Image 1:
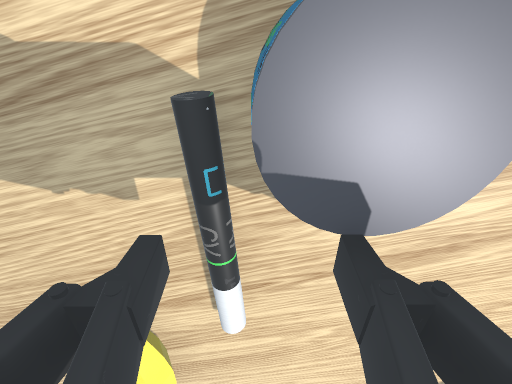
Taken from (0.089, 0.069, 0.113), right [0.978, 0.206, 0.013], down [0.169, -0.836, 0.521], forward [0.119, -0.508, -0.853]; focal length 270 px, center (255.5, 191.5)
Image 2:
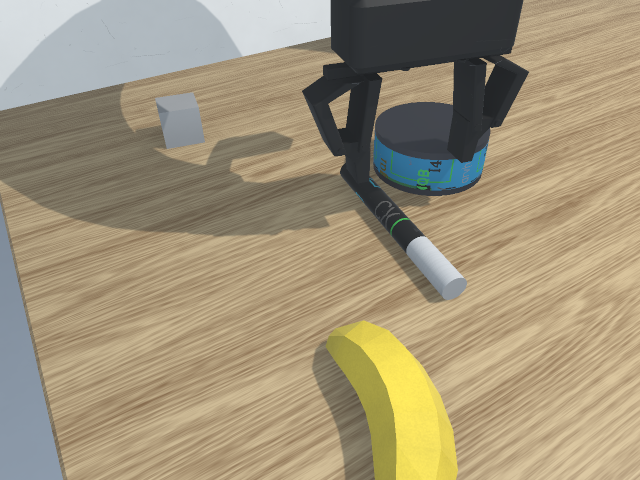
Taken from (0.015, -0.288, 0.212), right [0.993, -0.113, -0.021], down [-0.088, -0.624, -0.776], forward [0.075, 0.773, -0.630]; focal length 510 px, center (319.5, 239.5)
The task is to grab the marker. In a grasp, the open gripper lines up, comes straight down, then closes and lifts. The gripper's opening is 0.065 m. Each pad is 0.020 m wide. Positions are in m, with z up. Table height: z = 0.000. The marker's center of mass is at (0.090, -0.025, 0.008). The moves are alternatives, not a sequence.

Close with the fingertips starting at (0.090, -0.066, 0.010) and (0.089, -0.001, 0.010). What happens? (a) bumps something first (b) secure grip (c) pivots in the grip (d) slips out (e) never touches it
a

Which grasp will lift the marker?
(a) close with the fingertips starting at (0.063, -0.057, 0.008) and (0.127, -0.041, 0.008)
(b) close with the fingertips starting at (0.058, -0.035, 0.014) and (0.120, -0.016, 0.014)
(a)

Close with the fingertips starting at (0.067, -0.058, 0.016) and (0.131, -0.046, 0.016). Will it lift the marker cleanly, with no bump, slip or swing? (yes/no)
no

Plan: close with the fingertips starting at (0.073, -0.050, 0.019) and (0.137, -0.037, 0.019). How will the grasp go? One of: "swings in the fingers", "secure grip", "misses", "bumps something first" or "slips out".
misses
